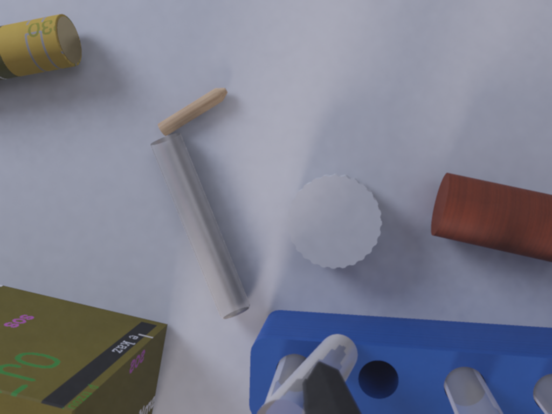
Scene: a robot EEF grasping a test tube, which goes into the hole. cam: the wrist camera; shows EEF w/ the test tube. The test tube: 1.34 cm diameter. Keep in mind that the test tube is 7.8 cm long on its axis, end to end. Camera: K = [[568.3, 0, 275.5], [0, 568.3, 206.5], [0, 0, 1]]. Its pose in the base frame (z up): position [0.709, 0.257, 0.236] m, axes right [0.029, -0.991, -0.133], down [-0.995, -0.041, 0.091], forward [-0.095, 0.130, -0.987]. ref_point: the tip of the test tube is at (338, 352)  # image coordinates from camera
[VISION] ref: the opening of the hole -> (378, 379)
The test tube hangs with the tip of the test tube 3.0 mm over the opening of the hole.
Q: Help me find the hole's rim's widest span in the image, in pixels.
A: 41 px

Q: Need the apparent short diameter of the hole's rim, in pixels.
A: 38 px

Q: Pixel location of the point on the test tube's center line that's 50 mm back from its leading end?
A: (309, 393)

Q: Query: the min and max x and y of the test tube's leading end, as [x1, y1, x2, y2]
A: [322, 335, 355, 370]

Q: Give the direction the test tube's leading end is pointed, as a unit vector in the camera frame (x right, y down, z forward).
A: [0.26, 0.03, 0.96]

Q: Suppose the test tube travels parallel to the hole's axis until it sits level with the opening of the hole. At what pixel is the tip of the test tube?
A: (339, 350)

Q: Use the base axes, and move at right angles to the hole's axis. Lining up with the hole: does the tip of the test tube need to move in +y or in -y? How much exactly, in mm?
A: -y, 14.3 mm

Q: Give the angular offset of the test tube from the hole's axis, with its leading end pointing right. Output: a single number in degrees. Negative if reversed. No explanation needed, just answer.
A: +7

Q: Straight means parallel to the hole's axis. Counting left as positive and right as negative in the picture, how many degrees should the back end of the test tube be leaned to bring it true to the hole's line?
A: -7°

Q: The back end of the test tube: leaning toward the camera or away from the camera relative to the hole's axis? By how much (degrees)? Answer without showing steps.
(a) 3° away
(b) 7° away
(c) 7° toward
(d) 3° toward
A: c

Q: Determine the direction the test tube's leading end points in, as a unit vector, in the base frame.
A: [-0.12, -0.14, -0.98]

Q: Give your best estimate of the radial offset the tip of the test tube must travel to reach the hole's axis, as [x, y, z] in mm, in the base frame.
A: [-9.7, -14.3, 0.0]

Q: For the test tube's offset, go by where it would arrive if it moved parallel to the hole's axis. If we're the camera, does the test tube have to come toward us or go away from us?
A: away from us

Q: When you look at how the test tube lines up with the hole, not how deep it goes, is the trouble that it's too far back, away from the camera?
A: No

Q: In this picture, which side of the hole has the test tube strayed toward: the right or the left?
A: It has strayed toward the left.

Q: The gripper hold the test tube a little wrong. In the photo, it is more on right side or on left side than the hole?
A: Left side

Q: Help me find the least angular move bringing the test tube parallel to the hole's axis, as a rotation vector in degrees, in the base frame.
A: [8, -7, 0]
